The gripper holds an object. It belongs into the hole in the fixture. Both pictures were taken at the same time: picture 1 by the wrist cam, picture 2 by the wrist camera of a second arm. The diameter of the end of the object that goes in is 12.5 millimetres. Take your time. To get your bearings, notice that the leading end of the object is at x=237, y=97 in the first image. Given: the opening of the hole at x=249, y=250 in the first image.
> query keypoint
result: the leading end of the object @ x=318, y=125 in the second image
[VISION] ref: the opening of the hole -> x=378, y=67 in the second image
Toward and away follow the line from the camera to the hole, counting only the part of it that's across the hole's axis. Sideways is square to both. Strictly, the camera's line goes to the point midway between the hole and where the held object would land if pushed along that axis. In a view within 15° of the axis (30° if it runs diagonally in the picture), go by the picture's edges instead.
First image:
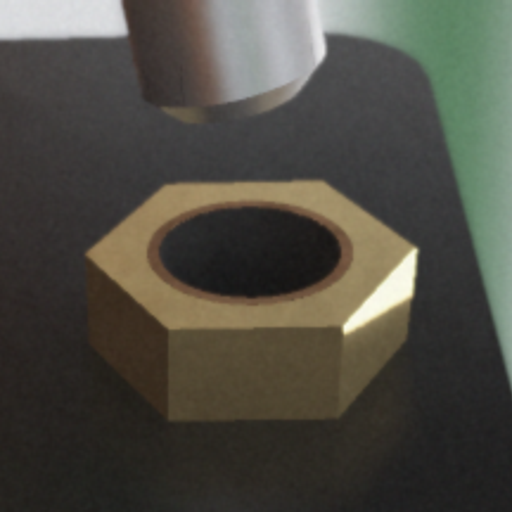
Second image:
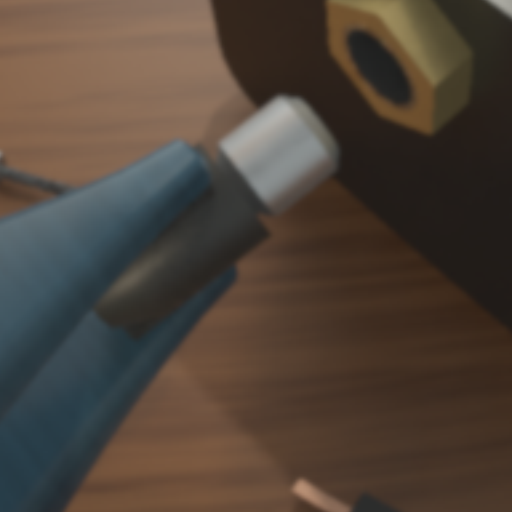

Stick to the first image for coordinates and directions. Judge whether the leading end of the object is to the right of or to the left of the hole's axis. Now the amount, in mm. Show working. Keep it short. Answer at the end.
Tip at x=237, y=97, hole at x=249, y=250
Gap along the axis ≈ 11.9 mm
Pushed straight in, it lands at x=233, y=254
Its miss has a component of 16.2 px left
Scale that way ≈ 14.02 px/mm
Offset = 16.2 / 14.02 = 1.2 mm
Answer: left, 1.2 mm

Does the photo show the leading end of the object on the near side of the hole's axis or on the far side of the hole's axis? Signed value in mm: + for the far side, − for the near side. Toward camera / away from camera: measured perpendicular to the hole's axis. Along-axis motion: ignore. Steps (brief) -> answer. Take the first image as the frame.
The first image: tip at x=237, y=97, hole at x=249, y=250
The second image: tip at x=318, y=125, hole at x=378, y=67
Let g be the gap along the axis, d the offset away from the first image's camera, and s the offset to the right in the first image
s ≈ -1.2 mm
In the first image it looks 10.0 mm out along the axis: 0.87 g + 0.49 d = 10.0
In the second image it looks 1.0 mm across the axis (down is positive): -0.91 d - 0.42 s = 1.0
Solving: g = 11.8 mm, d = -0.5 mm
Answer: -0.5

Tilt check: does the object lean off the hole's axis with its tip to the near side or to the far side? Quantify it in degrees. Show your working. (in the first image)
If it were straight, the object would be seen about 65° from end-on
It's seen about 72° from end-on
Its tail end leans 72 - 65 = 7° to the far side, so its tip points to the near side
Answer: near side, 7 degrees
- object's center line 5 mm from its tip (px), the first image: x=222, y=23
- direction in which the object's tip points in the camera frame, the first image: [0.24, 0.80, 0.55]
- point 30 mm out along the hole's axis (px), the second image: x=210, y=199
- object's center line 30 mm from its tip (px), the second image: x=140, y=260
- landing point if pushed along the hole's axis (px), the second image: x=381, y=74
